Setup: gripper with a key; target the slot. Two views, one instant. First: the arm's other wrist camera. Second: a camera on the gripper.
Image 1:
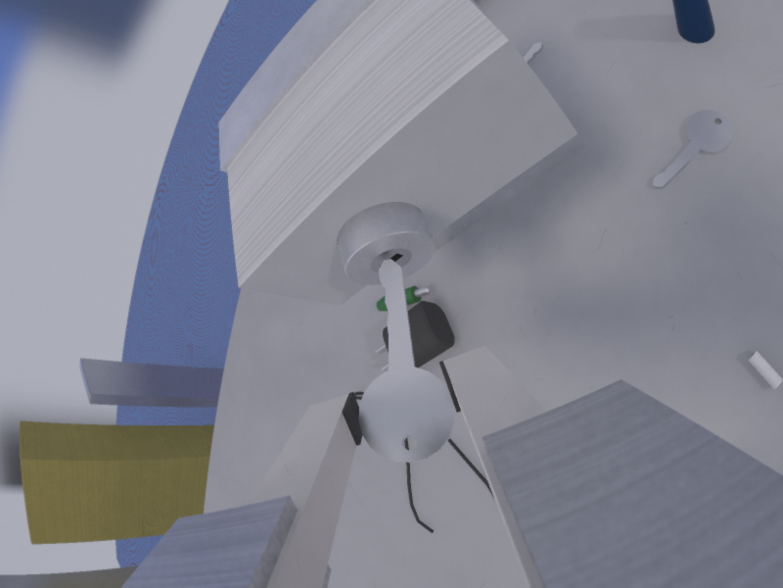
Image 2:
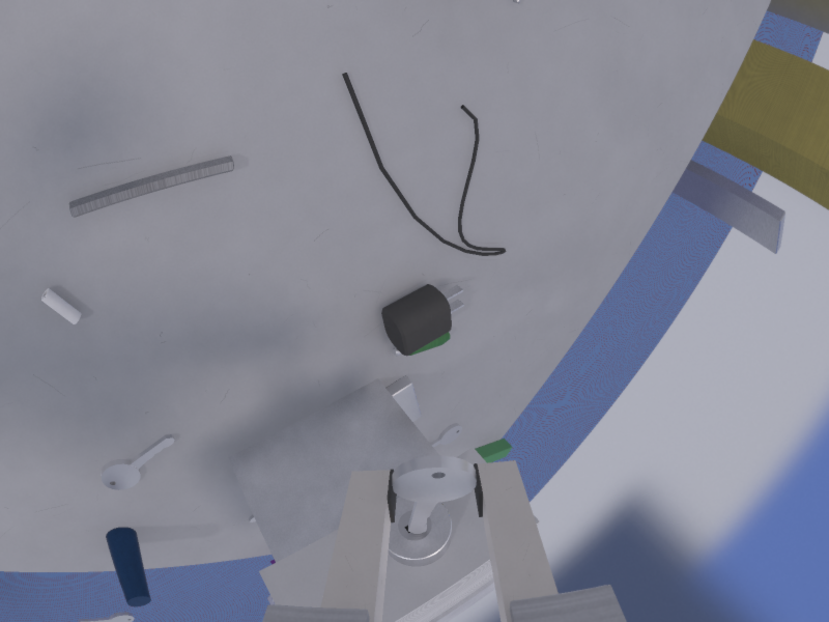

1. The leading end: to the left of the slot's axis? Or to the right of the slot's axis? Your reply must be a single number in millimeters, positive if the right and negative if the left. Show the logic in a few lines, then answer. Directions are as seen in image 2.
Leading end at (417, 530), slot at (414, 525)
Gap along the axis ≈ 1.5 mm
Pushed straight in, it lands at (417, 531)
Its miss has a component of 1.0 px to the right
Scale that way ≈ 2.54 px/mm
Offset = 1.0 / 2.54 = 0.4 mm
Final answer: 0.4
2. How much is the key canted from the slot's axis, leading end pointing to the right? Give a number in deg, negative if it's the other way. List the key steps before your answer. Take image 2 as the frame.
Leading end at (417, 530)
50 mm back along its center line: (436, 474)
If it were straight, that would be at (406, 477)
The difference has a component of 30.2 px to the right
At about 3.39 px/mm, that's 30.2 / 3.39 = 8.9 mm
Its tail end leans asin(8.9 / 50) = 10° that way, so its leading end points to the left
Final answer: -10
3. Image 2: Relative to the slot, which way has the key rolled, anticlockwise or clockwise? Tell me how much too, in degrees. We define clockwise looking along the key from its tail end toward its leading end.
32° clockwise
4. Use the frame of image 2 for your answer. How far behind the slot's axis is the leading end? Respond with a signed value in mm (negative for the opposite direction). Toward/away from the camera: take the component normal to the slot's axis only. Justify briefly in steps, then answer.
Image 2: leading end at (417, 530), slot at (414, 525)
Image 1: leading end at (388, 261), slot at (391, 260)
Let g be the gap along the axis, d the offset away from image 2's camera, and s the offset to the right in image 2
s ≈ 0.4 mm
In image 2 it looks -2.3 mm out along the axis: 0.34 g + 0.94 d = -2.3
In image 1 it looks -0.1 mm out along the axis: 0.87 g + 0.48 d + 0.09 s = -0.1
Solving: g = 1.5 mm, d = -3.0 mm
Final answer: -3.0
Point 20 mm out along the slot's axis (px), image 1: (410, 318)
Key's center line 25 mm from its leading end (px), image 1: (397, 341)
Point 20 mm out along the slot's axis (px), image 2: (411, 507)
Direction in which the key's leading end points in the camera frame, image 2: [-0.12, 0.72, 0.69]
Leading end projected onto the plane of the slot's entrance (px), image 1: (386, 257)
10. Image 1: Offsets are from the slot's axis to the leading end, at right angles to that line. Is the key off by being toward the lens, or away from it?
Toward the lens, 2.8 mm.
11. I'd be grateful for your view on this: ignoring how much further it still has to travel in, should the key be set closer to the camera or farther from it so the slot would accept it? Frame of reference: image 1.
farther
